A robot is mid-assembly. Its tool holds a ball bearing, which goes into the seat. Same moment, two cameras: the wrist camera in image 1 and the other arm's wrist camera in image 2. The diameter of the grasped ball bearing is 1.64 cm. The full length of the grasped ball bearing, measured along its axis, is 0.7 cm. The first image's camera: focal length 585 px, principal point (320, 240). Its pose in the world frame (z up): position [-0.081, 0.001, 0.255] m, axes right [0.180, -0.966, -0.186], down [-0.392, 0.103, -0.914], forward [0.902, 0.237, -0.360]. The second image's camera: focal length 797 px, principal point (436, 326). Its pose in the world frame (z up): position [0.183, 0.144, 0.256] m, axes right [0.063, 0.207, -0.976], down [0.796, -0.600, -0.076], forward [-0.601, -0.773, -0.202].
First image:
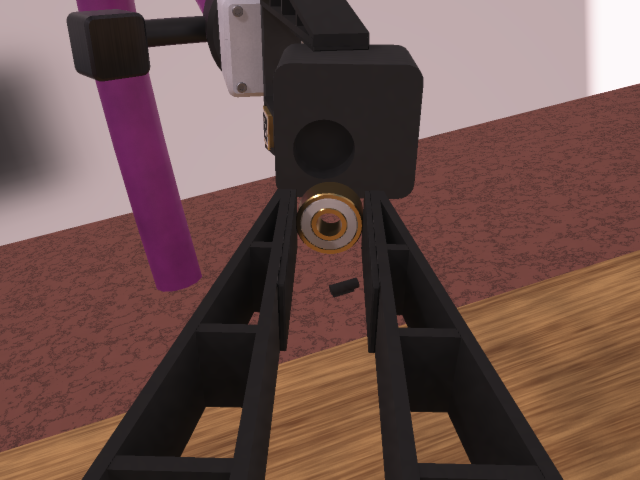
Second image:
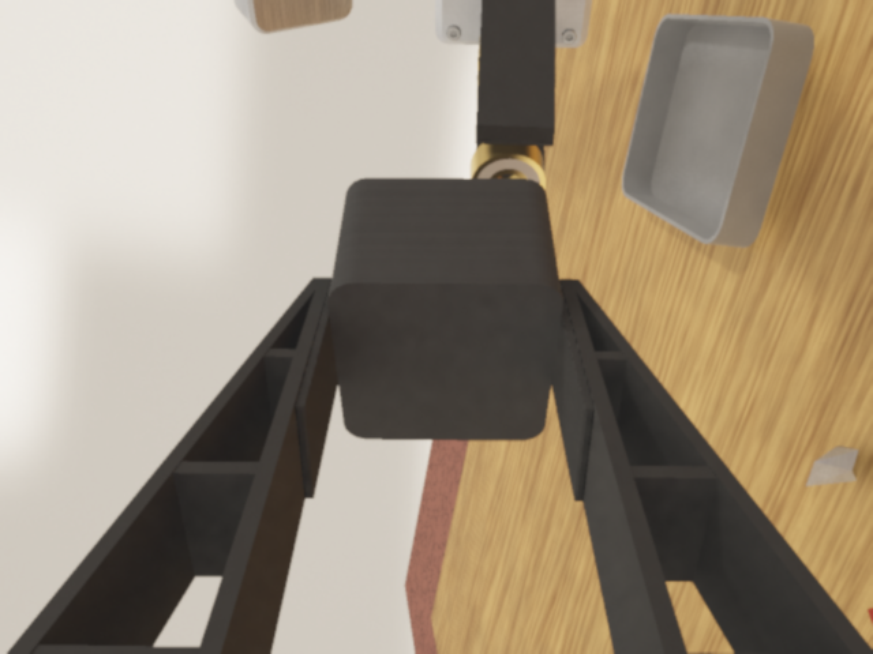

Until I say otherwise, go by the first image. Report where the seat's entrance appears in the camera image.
(324, 149)
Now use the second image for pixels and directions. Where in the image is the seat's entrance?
(468, 237)
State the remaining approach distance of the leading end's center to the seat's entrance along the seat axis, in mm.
21.3 mm
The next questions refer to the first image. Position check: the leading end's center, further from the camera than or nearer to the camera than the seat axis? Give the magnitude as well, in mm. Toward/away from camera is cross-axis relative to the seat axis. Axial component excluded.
8.9 mm further
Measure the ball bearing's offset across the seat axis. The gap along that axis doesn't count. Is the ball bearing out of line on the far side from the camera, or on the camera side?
On the far side from the camera, 8.9 mm.
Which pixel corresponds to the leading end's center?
(330, 211)
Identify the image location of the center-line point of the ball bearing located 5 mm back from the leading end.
(329, 220)
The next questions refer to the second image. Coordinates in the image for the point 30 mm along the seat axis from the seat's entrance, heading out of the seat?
(466, 155)
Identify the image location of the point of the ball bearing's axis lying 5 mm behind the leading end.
(506, 172)
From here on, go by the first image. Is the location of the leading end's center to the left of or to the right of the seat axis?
right
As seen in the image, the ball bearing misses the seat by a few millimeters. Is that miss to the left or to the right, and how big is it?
To the right, 2.3 mm
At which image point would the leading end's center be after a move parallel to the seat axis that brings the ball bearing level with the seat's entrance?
(331, 180)
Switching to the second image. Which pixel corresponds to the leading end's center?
(507, 185)
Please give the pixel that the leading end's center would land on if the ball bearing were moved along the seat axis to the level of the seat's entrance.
(513, 246)
